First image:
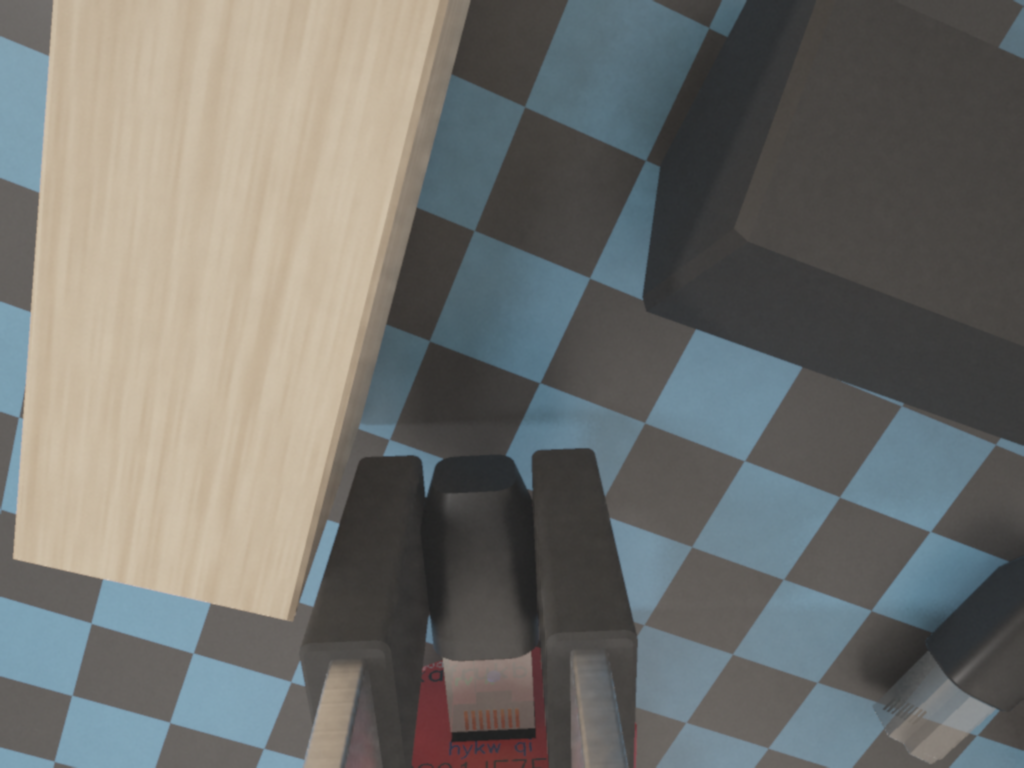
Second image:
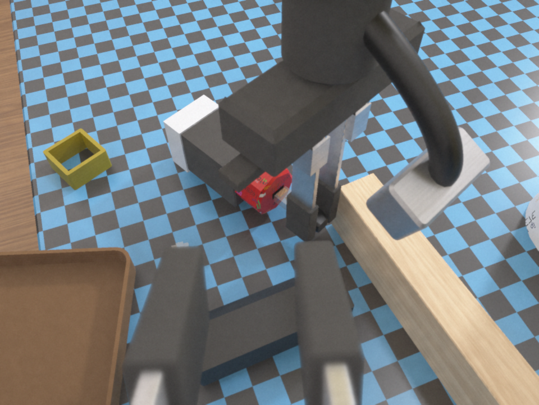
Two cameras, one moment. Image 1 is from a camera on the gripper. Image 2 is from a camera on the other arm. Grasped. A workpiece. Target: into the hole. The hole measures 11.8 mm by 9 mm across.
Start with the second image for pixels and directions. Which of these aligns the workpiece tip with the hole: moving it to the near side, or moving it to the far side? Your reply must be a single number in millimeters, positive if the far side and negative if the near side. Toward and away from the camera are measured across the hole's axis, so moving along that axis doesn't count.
0
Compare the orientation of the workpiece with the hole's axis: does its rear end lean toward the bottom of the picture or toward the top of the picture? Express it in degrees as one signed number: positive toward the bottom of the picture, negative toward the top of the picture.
0
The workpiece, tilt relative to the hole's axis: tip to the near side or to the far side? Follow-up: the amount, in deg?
0°
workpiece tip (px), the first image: (492, 712)
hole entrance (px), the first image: (493, 721)
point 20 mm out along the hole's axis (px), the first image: (485, 609)
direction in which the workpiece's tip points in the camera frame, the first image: [0.05, 0.91, 0.41]
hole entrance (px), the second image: (277, 192)
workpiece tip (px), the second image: (279, 193)
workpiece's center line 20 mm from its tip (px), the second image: (301, 209)
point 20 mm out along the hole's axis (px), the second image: (299, 208)
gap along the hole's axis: 2 mm
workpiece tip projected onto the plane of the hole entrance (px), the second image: (278, 192)
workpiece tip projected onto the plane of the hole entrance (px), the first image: (493, 721)
